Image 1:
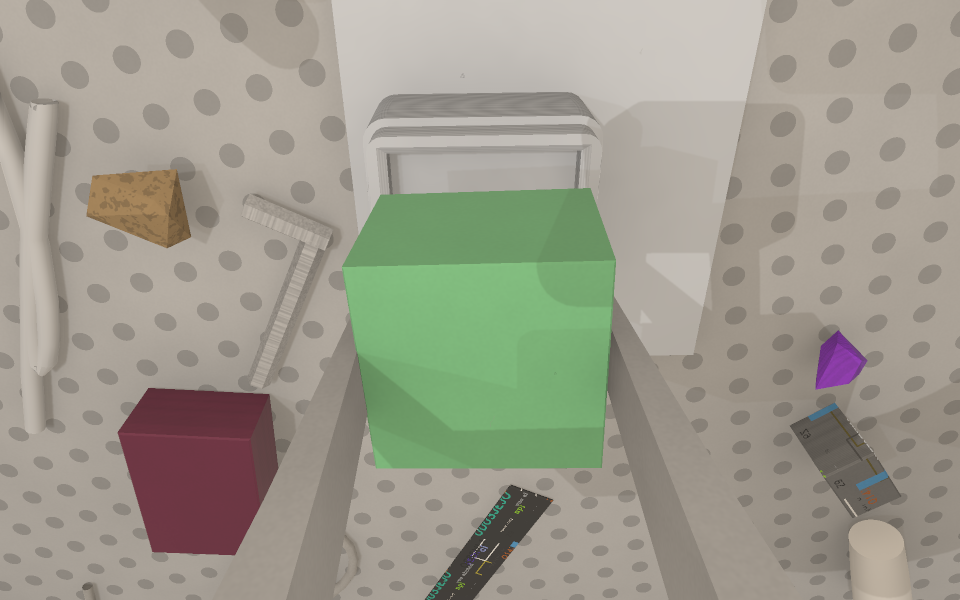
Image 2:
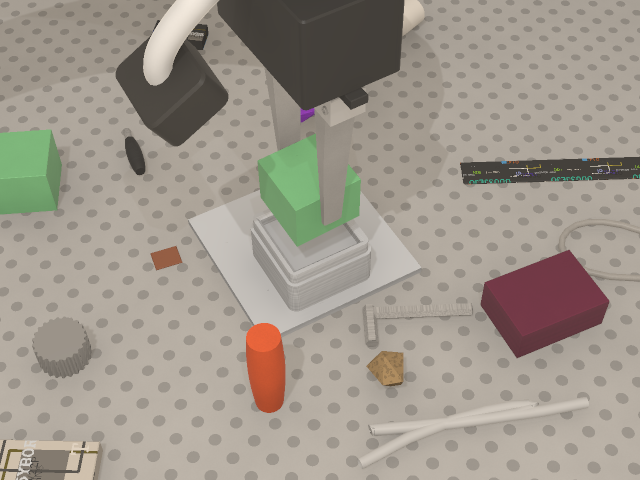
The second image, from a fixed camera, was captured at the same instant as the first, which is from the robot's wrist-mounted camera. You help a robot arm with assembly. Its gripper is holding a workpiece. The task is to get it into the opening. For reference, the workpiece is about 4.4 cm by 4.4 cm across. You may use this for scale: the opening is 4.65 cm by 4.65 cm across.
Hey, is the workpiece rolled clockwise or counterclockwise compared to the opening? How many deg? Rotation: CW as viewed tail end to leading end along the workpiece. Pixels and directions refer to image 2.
Counterclockwise, 2°
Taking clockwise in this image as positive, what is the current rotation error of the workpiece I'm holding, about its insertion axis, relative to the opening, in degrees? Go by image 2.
-2°
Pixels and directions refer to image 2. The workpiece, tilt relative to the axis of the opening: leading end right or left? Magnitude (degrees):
0°
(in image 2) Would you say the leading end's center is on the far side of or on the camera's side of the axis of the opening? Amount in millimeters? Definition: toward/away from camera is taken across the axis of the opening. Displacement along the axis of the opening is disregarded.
Far side, 0.5 mm
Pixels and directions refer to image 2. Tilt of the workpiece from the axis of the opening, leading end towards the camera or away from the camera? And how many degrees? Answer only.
Away, 4°
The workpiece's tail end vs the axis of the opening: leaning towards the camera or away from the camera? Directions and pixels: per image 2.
Towards
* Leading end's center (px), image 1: (488,284)
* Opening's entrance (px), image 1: (484,244)
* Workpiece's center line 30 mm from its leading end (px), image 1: (483,358)
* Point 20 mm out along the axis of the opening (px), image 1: (486,282)
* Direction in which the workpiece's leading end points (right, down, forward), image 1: [0.05, -0.49, 0.87]
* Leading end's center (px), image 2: (309,206)
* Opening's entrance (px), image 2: (310,228)
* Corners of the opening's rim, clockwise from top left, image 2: (260,218), (324,191), (360,239), (295,268)
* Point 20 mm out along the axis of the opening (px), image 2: (309,207)
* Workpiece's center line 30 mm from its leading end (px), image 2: (308,175)
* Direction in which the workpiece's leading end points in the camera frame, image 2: [0.01, 0.58, 0.81]
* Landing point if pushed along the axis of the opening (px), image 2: (310,228)
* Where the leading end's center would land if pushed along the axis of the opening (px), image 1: (485,245)
